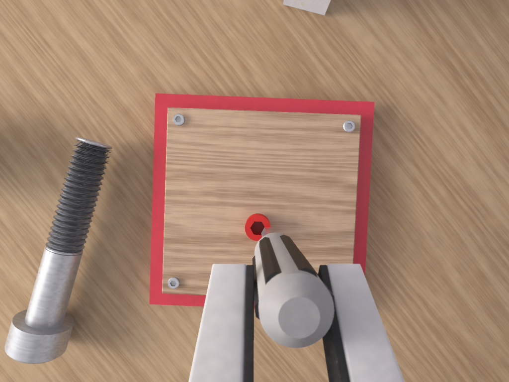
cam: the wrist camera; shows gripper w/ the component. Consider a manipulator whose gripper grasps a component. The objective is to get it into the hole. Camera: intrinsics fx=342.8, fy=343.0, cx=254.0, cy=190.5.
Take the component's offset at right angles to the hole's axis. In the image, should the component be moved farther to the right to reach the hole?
No
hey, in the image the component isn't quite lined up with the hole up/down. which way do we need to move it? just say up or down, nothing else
up
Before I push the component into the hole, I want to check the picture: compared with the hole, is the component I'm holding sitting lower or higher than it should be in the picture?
lower
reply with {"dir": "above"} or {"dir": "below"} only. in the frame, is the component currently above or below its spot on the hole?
{"dir": "below"}
